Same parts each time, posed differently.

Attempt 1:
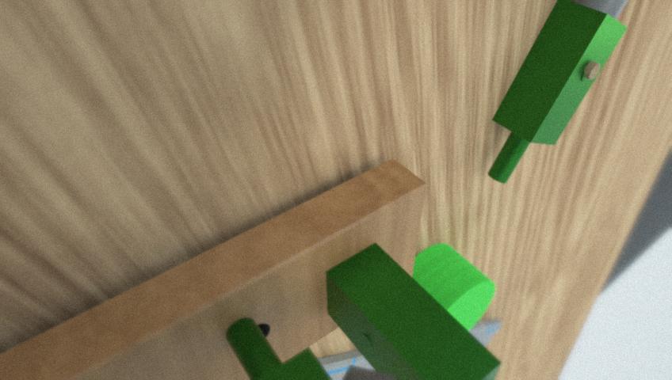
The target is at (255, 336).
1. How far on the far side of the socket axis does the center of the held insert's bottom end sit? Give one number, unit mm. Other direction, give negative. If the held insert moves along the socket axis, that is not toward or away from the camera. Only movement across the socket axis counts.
-4
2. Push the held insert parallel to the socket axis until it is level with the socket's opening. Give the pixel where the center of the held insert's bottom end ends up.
(239, 327)

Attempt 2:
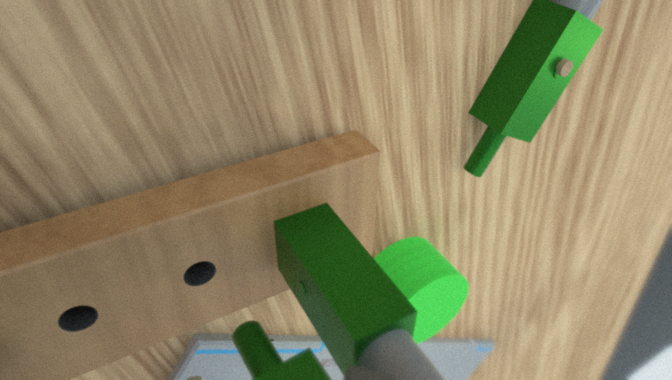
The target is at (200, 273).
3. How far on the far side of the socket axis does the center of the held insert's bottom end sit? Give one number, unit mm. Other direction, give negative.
+1
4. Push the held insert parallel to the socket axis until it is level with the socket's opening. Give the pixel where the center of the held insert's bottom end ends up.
(217, 272)

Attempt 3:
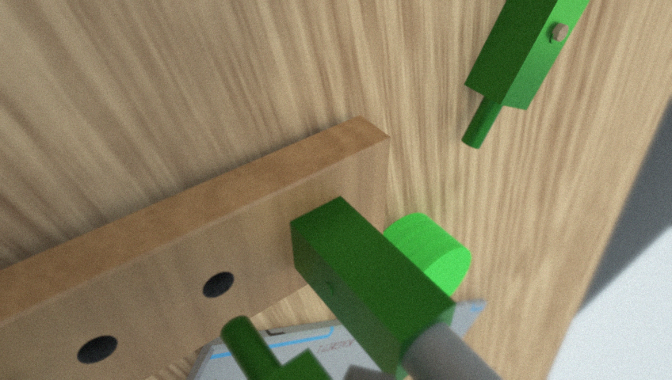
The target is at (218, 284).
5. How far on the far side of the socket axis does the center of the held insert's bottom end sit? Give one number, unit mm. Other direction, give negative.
-1
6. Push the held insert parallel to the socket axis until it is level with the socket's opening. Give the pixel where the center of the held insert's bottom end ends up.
(208, 287)

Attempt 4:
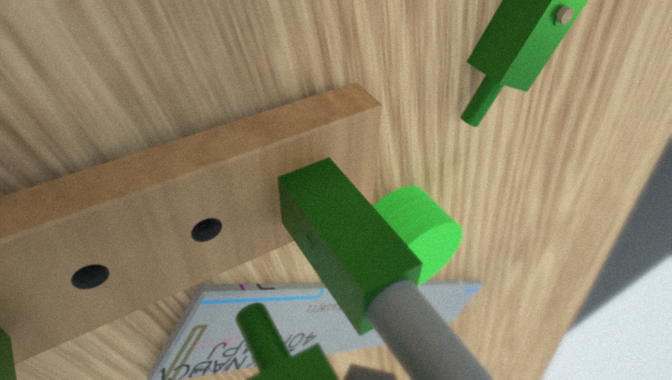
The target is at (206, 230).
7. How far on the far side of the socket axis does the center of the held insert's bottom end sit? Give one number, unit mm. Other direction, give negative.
0
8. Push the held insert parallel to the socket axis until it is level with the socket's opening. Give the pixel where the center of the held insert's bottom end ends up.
(206, 230)

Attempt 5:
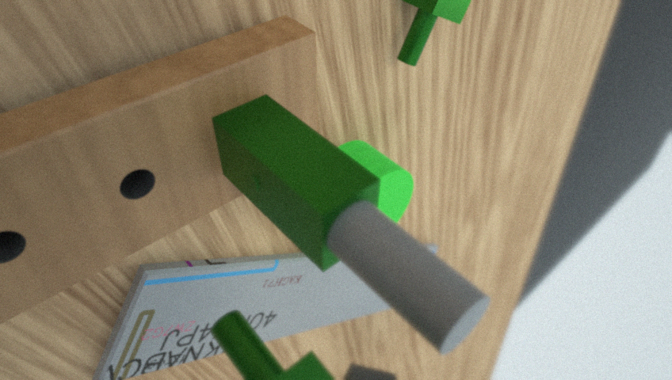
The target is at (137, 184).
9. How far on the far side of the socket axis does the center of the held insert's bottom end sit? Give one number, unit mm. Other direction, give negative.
+8
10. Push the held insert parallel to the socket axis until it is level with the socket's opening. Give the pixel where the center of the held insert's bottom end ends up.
(150, 225)

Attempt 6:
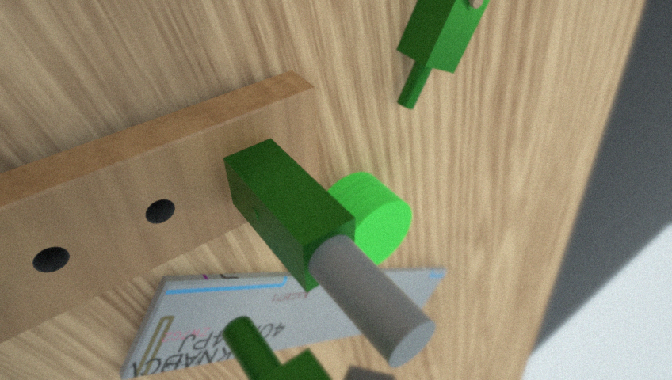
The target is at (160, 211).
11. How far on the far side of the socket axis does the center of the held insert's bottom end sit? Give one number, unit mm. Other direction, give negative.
0
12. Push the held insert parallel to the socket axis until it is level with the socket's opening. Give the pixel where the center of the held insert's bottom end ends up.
(160, 211)

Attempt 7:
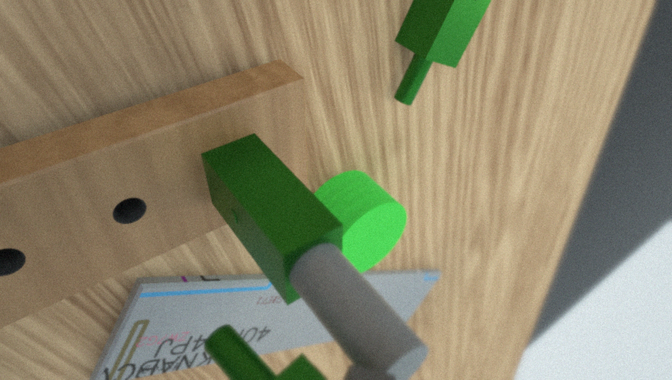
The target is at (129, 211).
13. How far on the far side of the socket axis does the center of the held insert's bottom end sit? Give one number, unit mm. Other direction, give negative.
+3
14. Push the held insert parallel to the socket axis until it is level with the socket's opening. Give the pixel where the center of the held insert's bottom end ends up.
(148, 219)

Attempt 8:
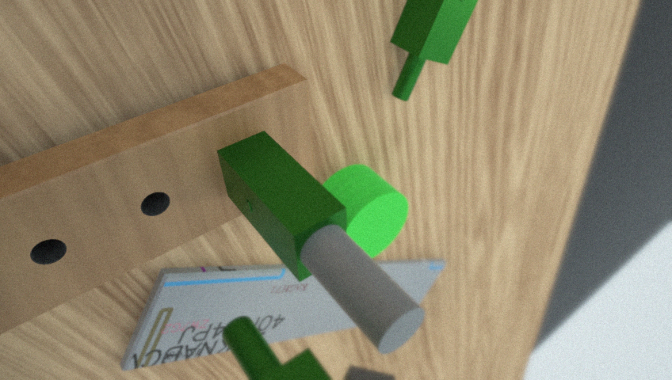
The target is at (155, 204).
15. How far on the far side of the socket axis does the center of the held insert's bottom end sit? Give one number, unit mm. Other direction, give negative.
0
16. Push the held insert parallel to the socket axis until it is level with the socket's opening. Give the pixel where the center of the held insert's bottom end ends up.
(155, 204)
